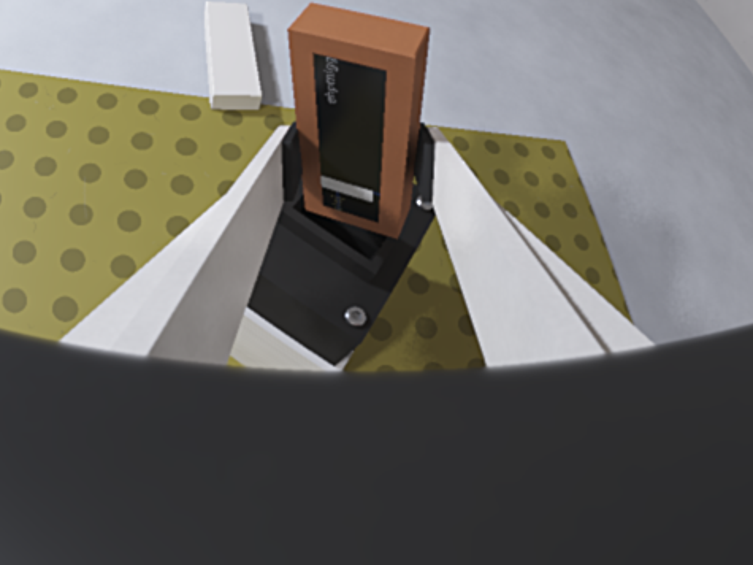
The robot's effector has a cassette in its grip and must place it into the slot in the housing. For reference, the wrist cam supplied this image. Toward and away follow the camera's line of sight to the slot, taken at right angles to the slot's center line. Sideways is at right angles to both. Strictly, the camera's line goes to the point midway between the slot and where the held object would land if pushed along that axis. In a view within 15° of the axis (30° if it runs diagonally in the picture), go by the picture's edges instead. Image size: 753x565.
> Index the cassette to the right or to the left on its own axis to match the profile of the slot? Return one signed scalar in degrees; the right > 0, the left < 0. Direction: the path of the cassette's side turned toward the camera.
-8
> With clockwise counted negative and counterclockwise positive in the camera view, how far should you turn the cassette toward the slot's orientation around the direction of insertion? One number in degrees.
-8°
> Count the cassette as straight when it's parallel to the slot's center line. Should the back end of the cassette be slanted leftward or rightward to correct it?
It should be slanted rightward.
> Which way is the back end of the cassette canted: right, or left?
It's canted left.
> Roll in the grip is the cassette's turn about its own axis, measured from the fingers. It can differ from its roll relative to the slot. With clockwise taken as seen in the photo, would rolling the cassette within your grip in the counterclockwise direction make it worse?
No
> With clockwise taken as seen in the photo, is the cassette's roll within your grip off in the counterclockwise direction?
No
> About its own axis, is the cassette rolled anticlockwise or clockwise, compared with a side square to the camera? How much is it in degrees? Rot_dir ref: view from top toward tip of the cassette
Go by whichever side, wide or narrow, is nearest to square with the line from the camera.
21° clockwise
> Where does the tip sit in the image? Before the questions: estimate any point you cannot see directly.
(357, 210)
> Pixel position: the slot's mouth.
(341, 221)
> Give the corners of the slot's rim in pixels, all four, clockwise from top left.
(313, 182), (389, 233), (371, 261), (292, 207)
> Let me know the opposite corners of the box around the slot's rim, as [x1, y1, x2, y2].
[292, 182, 389, 261]
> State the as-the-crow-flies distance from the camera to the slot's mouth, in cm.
15.9 cm
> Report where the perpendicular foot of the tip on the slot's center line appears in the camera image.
(351, 204)
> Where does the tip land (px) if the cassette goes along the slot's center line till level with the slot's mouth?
(347, 226)
